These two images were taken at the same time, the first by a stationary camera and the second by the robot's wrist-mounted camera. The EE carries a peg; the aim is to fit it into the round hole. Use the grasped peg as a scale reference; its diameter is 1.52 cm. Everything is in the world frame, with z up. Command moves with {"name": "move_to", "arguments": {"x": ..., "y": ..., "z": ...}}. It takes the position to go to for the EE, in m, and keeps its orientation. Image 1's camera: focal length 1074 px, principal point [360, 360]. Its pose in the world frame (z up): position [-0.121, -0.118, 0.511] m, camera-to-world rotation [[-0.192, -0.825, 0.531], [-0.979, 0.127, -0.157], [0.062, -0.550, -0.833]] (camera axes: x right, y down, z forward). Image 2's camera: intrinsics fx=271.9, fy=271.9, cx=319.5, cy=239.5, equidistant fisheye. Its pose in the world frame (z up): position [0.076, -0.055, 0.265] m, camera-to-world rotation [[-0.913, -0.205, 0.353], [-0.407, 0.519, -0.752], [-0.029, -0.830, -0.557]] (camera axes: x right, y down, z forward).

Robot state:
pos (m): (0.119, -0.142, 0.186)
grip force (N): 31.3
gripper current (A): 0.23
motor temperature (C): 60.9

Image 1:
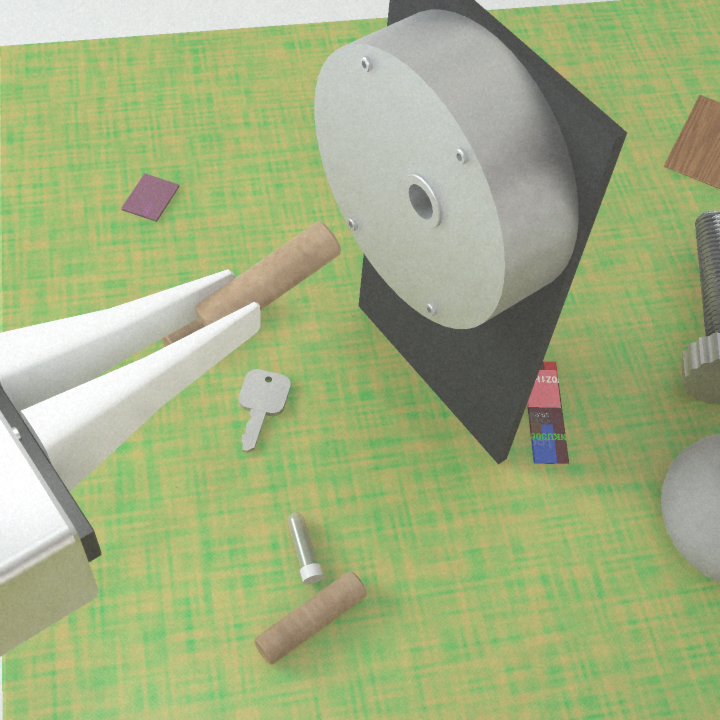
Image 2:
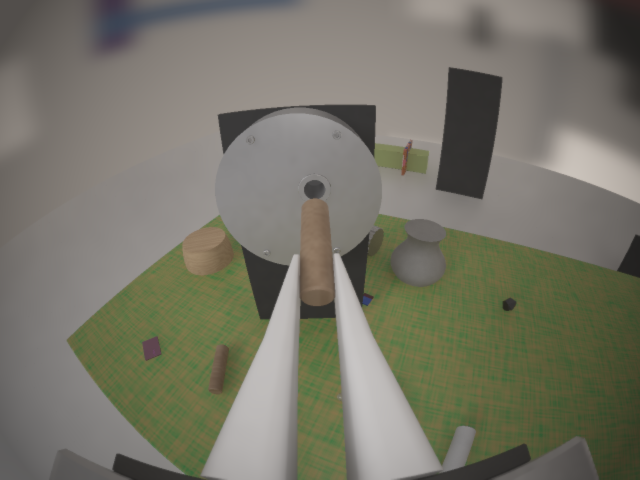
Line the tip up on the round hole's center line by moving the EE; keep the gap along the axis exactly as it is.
{"name": "move_to", "arguments": {"x": 0.119, "y": -0.142, "z": 0.178}}
